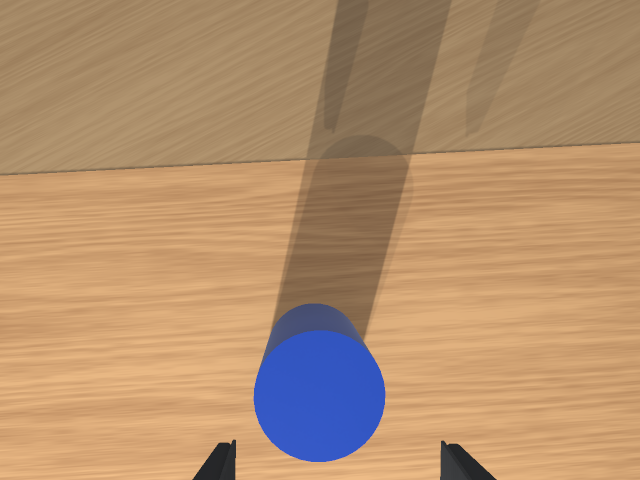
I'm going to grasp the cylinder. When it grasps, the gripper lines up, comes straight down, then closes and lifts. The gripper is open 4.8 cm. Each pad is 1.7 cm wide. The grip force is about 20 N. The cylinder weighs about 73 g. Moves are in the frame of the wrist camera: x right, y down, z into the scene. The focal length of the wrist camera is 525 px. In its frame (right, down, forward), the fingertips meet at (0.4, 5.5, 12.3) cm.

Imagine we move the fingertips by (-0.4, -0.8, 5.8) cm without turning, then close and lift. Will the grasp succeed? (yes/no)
yes

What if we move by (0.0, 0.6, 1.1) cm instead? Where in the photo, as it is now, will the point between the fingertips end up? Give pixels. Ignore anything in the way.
(336, 478)

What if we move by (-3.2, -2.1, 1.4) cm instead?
(212, 370)

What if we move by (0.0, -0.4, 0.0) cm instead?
(338, 458)

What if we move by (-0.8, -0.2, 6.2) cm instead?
(308, 391)

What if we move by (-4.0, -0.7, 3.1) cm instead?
(197, 403)
